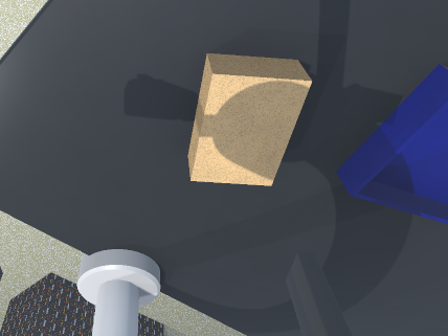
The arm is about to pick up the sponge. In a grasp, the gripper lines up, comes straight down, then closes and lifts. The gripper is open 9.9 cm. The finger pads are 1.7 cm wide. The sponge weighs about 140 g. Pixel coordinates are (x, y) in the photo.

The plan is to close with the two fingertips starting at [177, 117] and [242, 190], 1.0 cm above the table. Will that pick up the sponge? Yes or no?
No
